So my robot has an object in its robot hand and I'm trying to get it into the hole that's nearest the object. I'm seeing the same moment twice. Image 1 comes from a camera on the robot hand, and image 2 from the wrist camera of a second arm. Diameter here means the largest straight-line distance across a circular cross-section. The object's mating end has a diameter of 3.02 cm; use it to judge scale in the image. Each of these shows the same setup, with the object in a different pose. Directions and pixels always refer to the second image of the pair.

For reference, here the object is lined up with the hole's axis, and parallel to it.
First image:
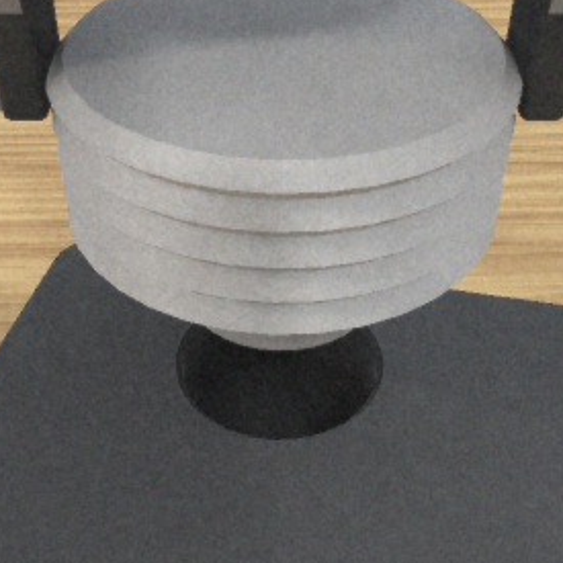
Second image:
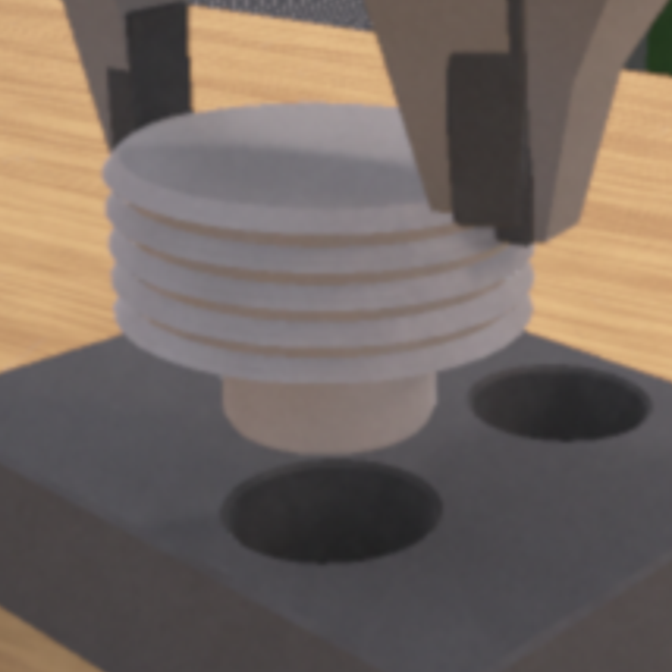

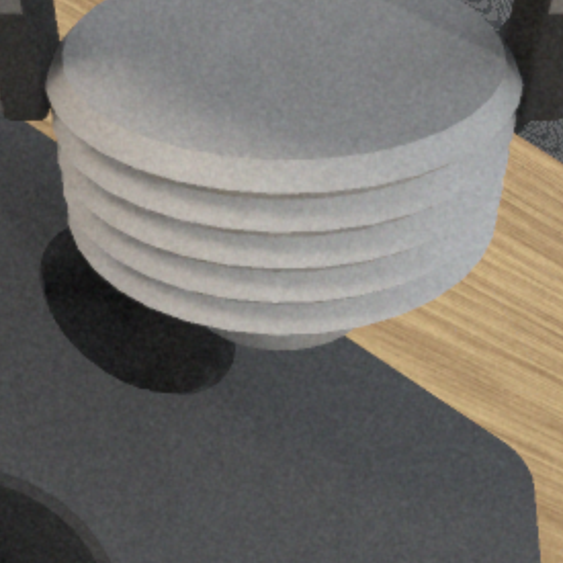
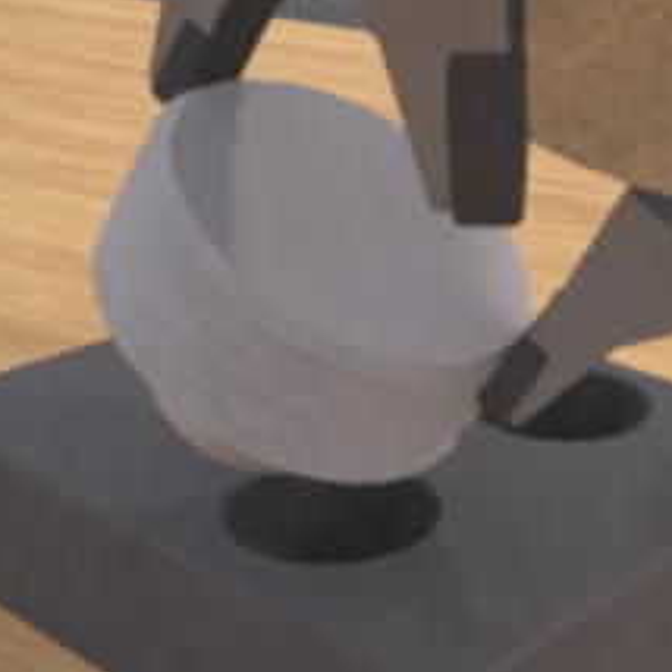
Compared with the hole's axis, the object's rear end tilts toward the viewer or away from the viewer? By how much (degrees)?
toward, 22°

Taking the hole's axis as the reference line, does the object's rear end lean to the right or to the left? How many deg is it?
right, 26°

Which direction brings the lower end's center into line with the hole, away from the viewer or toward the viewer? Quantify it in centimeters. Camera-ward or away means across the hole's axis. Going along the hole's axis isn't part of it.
toward, 0.9 cm
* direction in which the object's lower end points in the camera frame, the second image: [-0.54, 0.63, 0.57]
